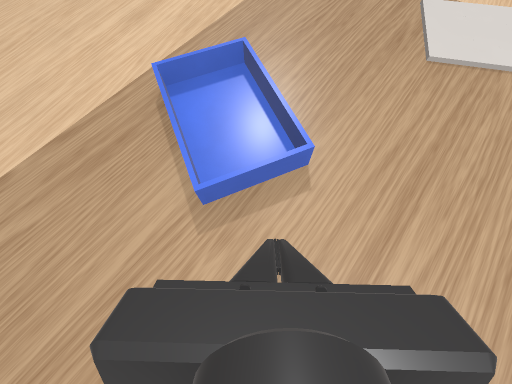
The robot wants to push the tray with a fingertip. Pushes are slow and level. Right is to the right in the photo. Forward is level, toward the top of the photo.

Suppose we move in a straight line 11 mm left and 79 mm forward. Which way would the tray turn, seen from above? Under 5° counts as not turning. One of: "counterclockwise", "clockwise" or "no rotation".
counterclockwise

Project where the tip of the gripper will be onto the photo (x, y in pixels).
[259, 144]

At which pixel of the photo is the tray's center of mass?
[227, 115]

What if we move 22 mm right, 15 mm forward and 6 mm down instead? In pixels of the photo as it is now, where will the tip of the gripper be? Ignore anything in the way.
[306, 223]

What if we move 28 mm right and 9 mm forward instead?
[317, 228]
